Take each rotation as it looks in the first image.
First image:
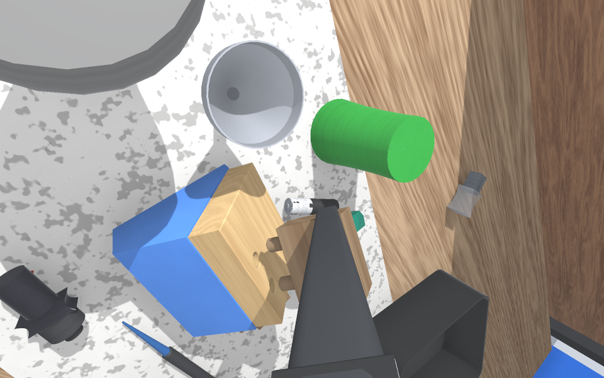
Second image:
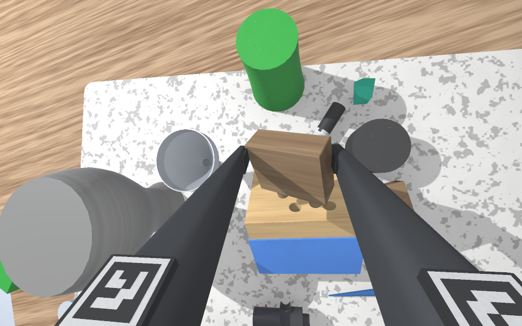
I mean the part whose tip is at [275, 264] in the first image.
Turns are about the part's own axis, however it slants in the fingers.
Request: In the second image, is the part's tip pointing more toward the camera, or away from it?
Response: Away
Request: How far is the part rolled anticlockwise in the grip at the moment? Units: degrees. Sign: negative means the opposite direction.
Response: -26
